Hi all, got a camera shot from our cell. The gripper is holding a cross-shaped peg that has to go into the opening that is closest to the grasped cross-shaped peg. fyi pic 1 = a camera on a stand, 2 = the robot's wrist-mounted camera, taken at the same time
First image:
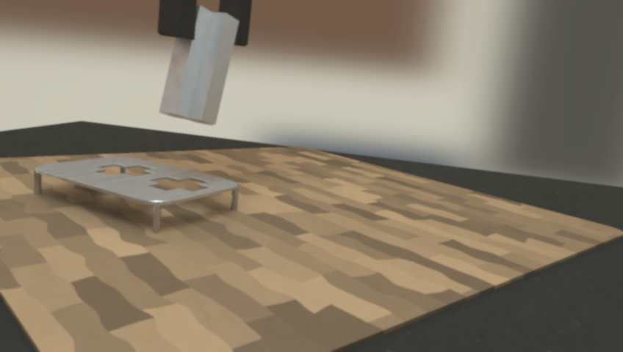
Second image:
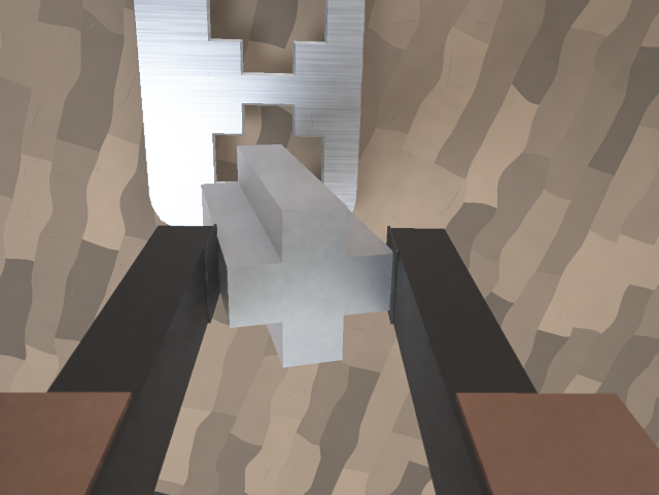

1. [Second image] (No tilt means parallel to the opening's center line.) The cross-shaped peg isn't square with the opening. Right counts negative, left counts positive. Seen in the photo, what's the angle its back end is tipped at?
-14°
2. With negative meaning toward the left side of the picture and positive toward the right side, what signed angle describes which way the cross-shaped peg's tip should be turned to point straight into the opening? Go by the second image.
+14°
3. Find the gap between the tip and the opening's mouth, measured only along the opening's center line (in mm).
47
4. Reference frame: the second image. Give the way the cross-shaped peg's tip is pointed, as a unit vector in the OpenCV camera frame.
[-0.27, -0.34, 0.90]
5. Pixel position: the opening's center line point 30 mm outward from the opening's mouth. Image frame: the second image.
(263, 177)
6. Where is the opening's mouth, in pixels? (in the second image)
(268, 160)
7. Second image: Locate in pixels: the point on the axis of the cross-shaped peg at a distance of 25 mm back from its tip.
(274, 224)
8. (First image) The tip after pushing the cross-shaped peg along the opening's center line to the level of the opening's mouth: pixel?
(184, 184)
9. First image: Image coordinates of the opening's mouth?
(179, 182)
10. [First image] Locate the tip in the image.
(187, 118)
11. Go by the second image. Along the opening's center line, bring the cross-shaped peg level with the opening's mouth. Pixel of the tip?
(269, 171)
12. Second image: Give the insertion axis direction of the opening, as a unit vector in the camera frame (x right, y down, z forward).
[-0.03, -0.35, 0.94]
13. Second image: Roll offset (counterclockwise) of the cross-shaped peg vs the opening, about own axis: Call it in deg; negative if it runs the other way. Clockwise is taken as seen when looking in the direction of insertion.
0
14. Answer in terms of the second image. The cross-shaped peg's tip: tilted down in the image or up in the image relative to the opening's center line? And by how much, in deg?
1° up
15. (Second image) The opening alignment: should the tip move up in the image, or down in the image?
Up
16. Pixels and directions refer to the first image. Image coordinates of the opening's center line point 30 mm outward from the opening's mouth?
(180, 142)
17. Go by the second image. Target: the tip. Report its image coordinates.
(260, 202)
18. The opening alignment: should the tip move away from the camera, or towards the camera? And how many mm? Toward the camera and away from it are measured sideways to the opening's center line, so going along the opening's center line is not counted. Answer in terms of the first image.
3 mm away
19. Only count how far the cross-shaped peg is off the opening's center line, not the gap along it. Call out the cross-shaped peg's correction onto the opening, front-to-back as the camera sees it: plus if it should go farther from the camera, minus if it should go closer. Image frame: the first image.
+3 mm
